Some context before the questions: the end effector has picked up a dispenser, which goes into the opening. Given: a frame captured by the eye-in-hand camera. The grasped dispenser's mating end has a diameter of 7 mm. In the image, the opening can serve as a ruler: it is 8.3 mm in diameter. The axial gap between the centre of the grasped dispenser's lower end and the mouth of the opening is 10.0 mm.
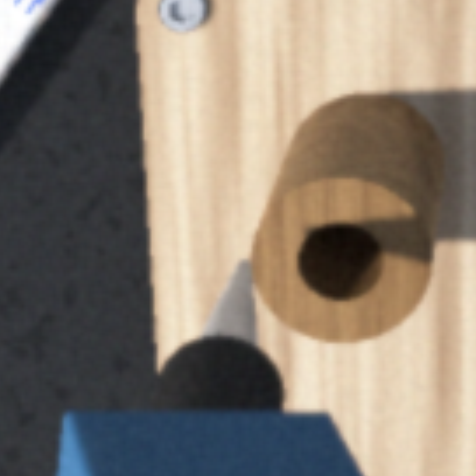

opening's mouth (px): (340, 261)
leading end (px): (243, 265)
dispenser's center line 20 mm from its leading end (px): (228, 345)
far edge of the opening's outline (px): (327, 299)
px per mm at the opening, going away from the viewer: 9.6
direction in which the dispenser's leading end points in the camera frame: [0.29, -0.40, 0.87]
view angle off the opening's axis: 19 degrees
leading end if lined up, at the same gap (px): (331, 295)
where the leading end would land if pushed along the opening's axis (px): (256, 233)
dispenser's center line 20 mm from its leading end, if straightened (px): (215, 339)
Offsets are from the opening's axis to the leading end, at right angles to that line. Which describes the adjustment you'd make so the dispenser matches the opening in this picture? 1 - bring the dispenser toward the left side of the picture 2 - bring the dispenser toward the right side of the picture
2
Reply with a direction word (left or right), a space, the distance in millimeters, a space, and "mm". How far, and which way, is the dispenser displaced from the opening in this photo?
left 8.6 mm
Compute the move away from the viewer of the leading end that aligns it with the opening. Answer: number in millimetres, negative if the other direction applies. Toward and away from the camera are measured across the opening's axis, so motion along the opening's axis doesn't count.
0.5
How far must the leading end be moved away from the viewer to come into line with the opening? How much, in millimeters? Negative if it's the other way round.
0.5
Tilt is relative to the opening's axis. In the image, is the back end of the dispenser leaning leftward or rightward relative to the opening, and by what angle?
Rightward, 4°
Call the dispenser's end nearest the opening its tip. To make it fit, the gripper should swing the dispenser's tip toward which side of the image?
Right
